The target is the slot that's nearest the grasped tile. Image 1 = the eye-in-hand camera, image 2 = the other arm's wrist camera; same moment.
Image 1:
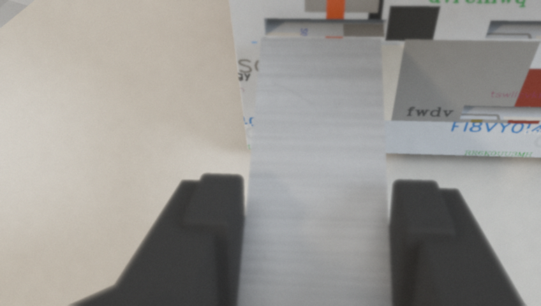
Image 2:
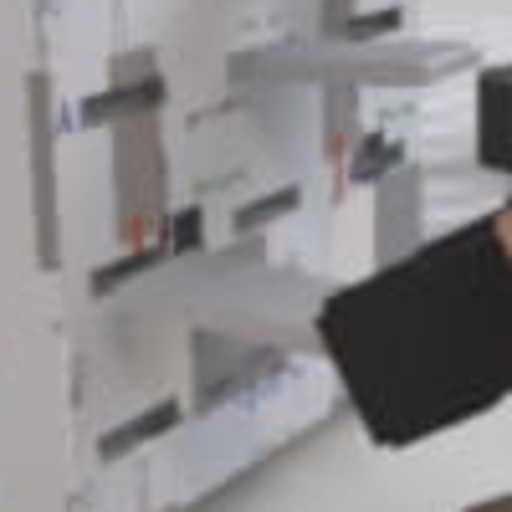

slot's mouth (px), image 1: [324, 27]
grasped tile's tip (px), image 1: [320, 43]
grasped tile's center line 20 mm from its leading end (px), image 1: [318, 131]
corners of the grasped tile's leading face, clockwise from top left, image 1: [261, 36], [381, 37], [379, 49], [262, 48]
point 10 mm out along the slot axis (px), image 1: [323, 63]
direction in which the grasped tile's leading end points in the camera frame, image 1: [0.06, -0.87, 0.49]
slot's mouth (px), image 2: [132, 269]
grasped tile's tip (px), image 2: [154, 276]
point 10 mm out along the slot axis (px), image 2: [195, 274]
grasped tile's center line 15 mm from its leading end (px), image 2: [250, 298]
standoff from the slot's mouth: 3.9 mm
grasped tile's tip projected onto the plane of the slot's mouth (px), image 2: [130, 274]
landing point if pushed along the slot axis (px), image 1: [321, 29]
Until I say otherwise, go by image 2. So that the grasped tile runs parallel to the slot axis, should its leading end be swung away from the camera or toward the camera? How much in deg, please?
2° away
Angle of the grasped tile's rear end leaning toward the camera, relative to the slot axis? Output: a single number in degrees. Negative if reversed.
-2
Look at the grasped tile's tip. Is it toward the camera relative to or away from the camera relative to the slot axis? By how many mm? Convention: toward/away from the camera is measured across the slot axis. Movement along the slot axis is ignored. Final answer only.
0.5 mm toward
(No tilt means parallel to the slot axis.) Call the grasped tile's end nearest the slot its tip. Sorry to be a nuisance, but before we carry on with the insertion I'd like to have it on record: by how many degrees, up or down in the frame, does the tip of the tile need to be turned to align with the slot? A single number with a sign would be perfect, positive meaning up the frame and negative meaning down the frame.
-8°
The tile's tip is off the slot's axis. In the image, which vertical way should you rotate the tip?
Down
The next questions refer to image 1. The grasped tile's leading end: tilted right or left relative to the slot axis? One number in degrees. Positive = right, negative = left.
0
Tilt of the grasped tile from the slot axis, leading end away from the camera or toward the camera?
toward
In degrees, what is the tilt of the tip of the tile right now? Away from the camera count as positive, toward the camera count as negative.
-8°
